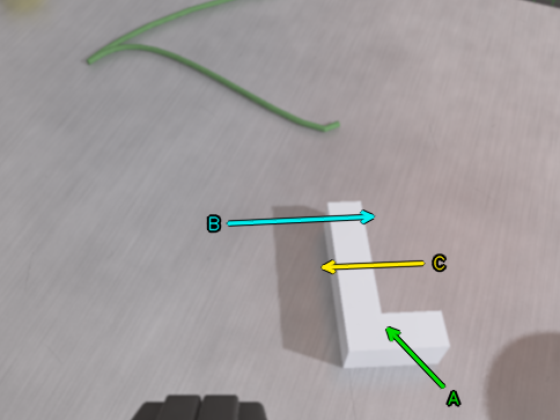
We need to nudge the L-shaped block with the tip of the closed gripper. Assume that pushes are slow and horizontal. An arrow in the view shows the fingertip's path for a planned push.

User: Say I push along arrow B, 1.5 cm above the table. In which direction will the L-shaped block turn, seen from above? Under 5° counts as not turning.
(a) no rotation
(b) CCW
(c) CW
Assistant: c
